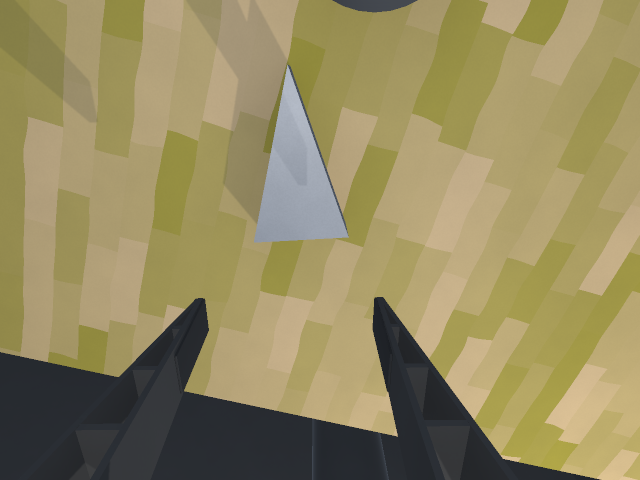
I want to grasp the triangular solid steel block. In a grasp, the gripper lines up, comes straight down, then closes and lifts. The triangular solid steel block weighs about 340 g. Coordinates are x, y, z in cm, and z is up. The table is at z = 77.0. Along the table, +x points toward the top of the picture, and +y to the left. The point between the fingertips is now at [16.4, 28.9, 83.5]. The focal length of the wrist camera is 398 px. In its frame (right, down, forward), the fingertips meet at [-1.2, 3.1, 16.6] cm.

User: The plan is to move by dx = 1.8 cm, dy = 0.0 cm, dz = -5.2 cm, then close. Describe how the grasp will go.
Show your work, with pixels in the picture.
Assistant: Open fingertips: [228, 229] and [360, 229]
Their height above the table: 1.3 cm
Way in: clear.
The fingers overlap it by 0.9 cm from their tips.
Width at the pads: 4.7 cm
Once gripped, the pads press on it head-on.
Weight: about 340 g
Center of mass: [298, 182], 2.4 cm horizontally from the middle of where it's gripped
The pads can hold that.
Answer: It's held firmly, and lifts cleanly.

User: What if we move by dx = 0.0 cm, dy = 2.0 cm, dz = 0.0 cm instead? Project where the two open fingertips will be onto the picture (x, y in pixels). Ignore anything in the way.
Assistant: [158, 314] and [324, 313]

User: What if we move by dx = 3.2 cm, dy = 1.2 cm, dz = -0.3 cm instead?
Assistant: [170, 239] and [346, 238]

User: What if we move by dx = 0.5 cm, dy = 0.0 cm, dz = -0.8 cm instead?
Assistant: [210, 293] and [371, 292]

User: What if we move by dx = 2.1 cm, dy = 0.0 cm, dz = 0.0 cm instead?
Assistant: [200, 270] and [374, 269]

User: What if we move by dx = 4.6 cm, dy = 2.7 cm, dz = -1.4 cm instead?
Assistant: [137, 198] and [308, 197]

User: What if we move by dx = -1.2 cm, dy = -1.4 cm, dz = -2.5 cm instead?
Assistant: [252, 307] and [394, 306]
